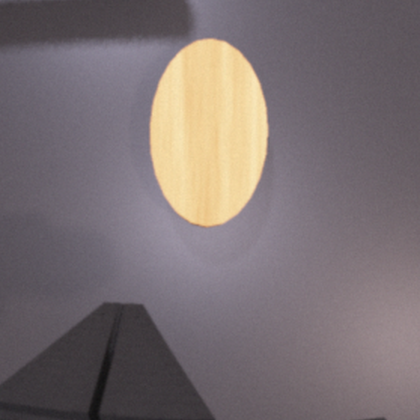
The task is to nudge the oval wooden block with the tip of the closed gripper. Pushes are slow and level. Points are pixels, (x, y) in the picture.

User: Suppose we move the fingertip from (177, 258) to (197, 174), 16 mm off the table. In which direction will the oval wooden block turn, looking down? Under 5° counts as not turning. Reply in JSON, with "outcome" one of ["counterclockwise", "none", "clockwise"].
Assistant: {"outcome": "none"}
